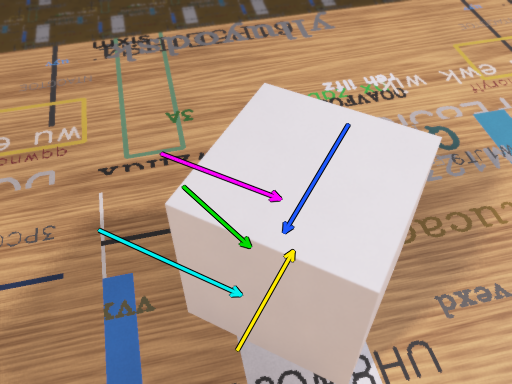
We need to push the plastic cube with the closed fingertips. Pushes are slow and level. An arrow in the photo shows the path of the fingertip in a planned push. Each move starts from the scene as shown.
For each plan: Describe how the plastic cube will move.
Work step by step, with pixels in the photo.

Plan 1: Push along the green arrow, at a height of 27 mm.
Center of mass: [304, 231]
Path: [183, 187] to [249, 246]
Looking along the push, its line passes 16 mm right of the center of mass.
Pushing on the right turns it counterclockwise.
Answer: It slides, and turns counterclockwise by about 20° (seen from above).

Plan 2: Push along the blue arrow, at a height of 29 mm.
Center of mass: [304, 231]
Path: [348, 125] to [284, 231]
Looking along the push, its line passes 6 mm right of the center of mass.
Pushing on the right turns it counterclockwise.
Answer: It slides, and turns counterclockwise by about 20° (seen from above).

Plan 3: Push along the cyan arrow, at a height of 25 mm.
Center of mass: [304, 231]
Path: [99, 230] to [240, 294]
Looking along the push, its line passes 28 mm right of the center of mass.
Pushing on the right turns it counterclockwise.
Answer: It slides, and turns counterclockwise by about 35° (seen from above).
